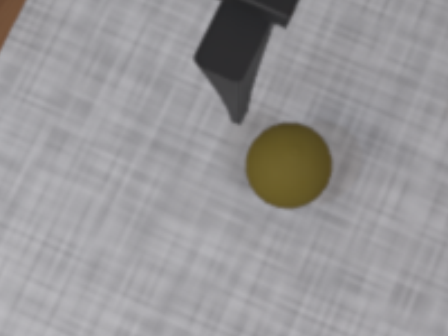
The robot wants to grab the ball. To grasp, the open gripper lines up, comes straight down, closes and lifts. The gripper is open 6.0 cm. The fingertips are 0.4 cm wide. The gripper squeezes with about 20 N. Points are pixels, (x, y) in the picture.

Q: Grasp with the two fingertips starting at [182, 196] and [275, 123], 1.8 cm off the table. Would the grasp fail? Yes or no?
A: Yes
